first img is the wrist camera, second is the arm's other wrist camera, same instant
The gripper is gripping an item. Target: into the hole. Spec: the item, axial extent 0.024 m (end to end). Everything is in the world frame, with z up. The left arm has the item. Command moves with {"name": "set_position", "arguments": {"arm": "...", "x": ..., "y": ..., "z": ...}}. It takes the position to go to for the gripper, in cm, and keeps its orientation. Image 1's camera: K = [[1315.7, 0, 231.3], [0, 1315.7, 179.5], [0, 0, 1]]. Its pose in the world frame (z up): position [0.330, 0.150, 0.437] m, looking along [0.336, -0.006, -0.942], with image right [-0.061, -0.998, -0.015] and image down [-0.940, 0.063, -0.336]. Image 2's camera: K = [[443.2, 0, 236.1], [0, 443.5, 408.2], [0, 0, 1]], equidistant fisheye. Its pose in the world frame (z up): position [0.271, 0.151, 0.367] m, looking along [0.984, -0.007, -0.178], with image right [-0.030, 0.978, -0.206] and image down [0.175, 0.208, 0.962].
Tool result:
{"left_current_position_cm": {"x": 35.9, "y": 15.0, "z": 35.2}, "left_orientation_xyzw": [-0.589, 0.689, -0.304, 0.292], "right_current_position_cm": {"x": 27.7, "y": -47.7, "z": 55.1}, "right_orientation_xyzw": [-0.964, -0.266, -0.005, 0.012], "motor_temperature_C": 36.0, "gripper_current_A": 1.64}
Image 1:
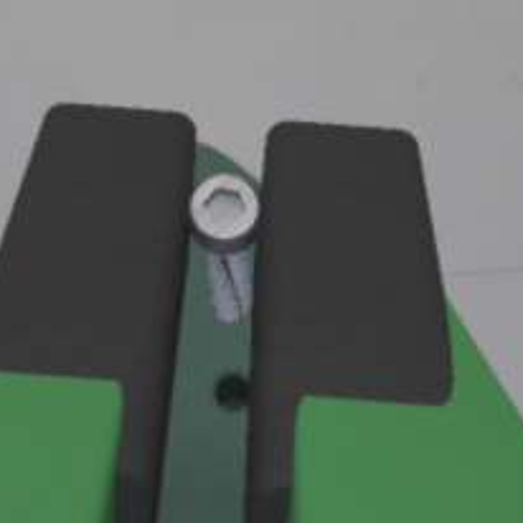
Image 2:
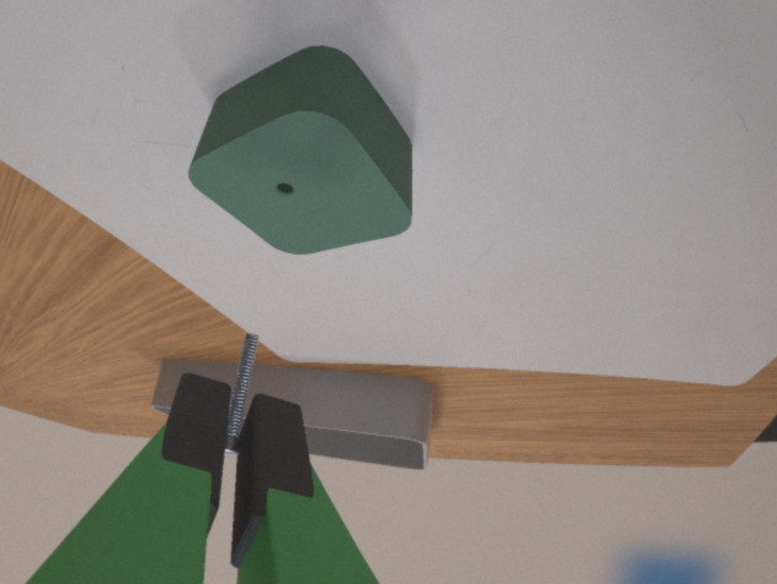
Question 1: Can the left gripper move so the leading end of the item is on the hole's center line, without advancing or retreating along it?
{"name": "set_position", "arguments": {"arm": "left", "x": 35.9, "y": 15.0, "z": 35.2}}
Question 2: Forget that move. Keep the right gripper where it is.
{"name": "set_position", "arguments": {"arm": "right", "x": 27.7, "y": -47.7, "z": 55.1}}
